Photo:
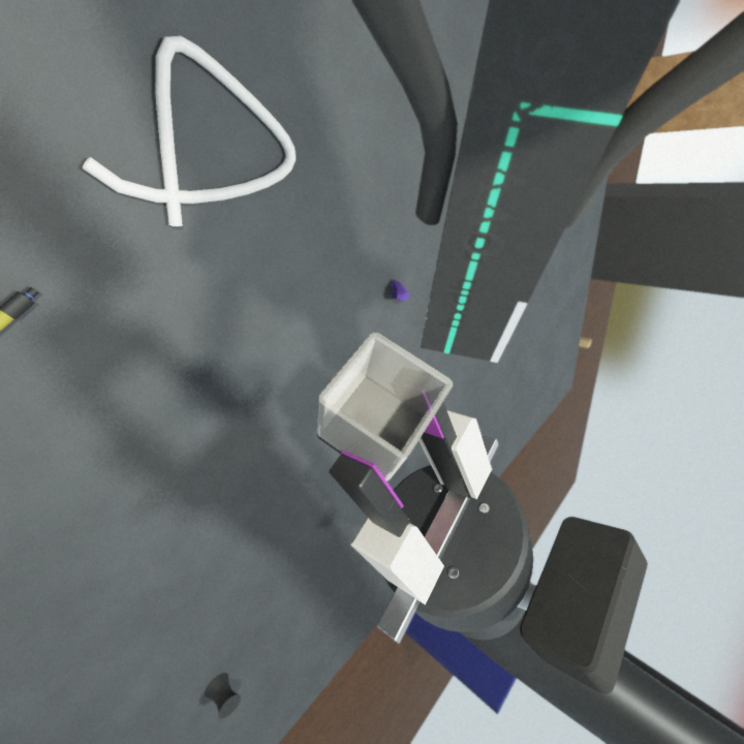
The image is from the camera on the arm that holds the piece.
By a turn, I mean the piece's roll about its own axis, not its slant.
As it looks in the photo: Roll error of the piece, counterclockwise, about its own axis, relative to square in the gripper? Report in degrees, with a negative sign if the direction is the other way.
-10.6
